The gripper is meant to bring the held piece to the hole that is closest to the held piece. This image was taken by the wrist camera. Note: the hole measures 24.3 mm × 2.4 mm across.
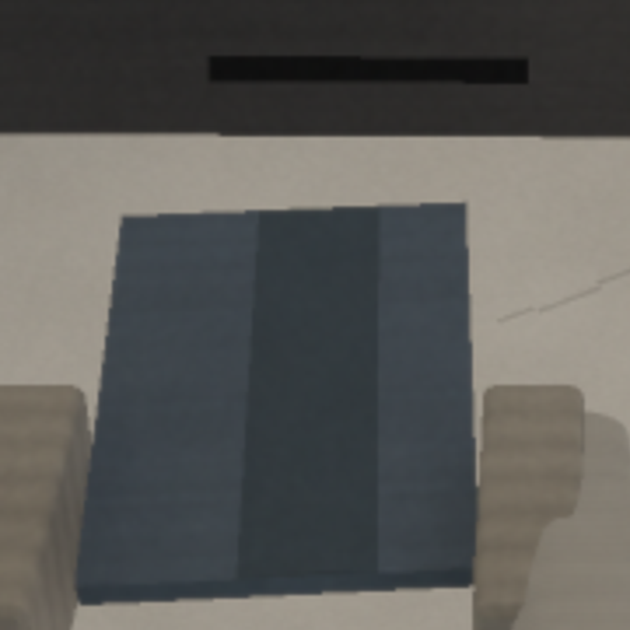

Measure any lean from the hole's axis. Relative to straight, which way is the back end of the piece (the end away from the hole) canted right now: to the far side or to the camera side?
Far side
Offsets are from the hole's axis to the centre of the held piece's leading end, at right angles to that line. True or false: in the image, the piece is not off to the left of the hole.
False
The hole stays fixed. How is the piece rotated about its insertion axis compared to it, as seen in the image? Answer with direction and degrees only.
counterclockwise 2 degrees
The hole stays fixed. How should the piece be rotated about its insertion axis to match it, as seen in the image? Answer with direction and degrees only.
clockwise 2 degrees
